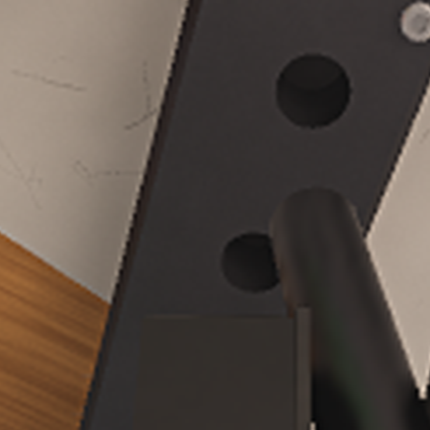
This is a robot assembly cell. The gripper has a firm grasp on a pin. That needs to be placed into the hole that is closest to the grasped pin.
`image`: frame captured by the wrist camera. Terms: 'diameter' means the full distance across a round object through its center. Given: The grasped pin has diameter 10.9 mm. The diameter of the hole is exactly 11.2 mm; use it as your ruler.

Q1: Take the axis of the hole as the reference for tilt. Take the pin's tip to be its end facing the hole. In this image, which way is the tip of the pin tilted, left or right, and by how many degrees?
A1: Left, 7.7 degrees

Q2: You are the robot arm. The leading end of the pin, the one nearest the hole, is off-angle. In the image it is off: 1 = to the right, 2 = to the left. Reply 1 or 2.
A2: 2

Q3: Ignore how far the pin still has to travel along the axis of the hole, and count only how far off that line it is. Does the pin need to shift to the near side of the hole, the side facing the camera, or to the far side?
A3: near

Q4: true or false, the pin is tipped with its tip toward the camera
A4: true

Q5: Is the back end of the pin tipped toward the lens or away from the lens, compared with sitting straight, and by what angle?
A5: Away from the lens, 3.9°
